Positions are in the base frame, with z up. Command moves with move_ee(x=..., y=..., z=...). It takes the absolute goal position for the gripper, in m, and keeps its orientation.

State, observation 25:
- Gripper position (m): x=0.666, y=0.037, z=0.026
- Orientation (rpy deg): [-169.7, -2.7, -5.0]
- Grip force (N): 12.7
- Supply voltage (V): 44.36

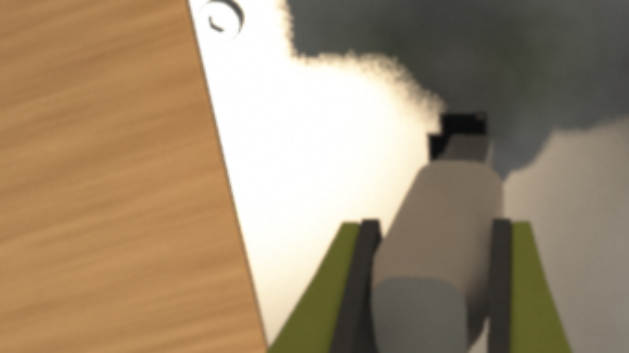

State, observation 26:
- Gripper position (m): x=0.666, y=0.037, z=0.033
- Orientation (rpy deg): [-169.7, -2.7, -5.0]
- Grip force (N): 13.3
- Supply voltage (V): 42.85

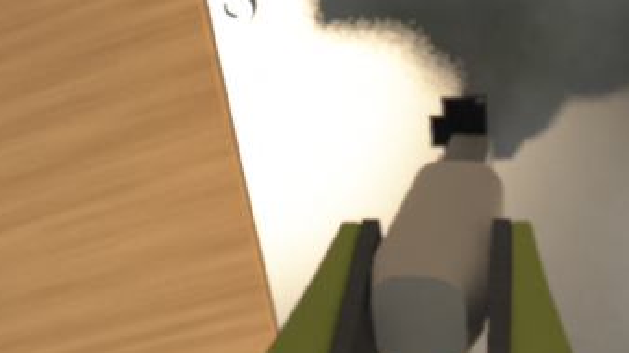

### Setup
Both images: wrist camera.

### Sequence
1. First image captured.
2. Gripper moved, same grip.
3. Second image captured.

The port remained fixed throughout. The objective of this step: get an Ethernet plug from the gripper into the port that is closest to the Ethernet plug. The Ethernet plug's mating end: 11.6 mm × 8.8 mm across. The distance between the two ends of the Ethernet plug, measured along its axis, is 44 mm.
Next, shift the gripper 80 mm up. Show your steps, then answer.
Now at x=0.666, y=0.037, z=0.033
Move by x=0.000, y=0.000, z=0.080
x: 0.666 + 0.000 = 0.666
y: 0.037 + 0.000 = 0.037
z: 0.033 + 0.080 = 0.113
=> move_ee(x=0.666, y=0.037, z=0.113)

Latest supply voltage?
42.85 V
